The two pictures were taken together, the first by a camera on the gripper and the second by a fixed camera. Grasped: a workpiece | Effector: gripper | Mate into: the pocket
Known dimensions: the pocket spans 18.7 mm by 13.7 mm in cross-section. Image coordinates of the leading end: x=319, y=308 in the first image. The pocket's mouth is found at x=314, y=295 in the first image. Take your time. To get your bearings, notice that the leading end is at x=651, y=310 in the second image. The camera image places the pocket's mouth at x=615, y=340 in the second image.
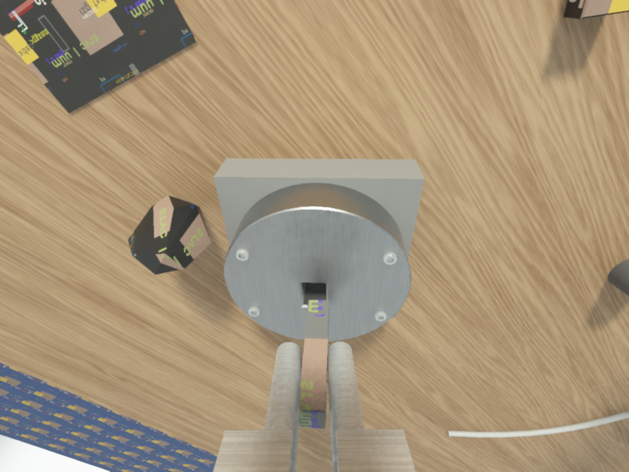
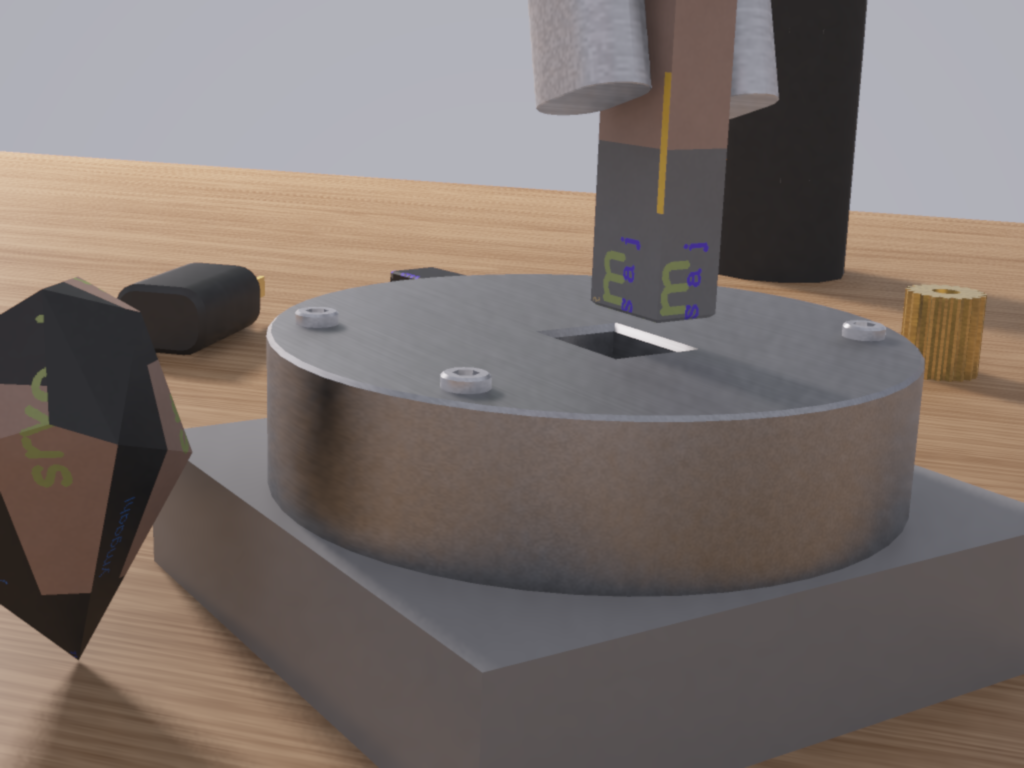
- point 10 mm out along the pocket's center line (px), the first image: x=313, y=309
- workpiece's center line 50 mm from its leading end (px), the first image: x=313, y=398
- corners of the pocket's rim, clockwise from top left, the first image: x=301, y=283, x=326, y=284, x=326, y=307, x=302, y=306
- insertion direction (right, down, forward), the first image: [0.06, -0.60, 0.79]
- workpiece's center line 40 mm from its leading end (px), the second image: x=667, y=40
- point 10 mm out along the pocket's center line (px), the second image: x=618, y=276
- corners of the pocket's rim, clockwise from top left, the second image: x=544, y=332, x=614, y=324, x=688, y=348, x=617, y=357
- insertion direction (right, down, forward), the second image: [-0.03, 0.97, 0.25]
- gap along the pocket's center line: 5.3 mm
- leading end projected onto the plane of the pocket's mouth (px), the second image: x=649, y=344
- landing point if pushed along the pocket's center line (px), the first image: x=319, y=301
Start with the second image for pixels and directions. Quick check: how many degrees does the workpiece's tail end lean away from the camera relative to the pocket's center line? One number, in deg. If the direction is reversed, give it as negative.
0
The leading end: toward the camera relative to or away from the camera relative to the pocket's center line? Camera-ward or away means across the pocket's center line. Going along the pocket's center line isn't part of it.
toward
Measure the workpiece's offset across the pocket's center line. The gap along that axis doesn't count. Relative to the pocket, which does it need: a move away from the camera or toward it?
away
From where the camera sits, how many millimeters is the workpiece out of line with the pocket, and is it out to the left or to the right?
5.3 mm, to the right
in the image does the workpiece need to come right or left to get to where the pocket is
left
